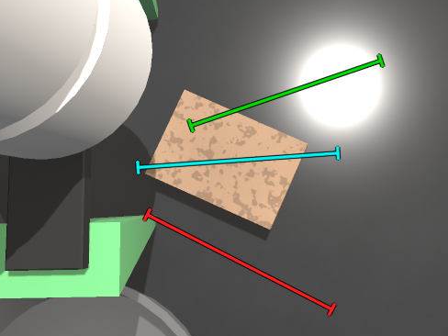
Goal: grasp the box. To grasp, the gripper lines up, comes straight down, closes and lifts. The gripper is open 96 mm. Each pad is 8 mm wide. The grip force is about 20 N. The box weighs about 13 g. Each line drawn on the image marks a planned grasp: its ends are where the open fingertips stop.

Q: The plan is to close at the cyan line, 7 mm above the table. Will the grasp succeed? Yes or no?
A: Yes
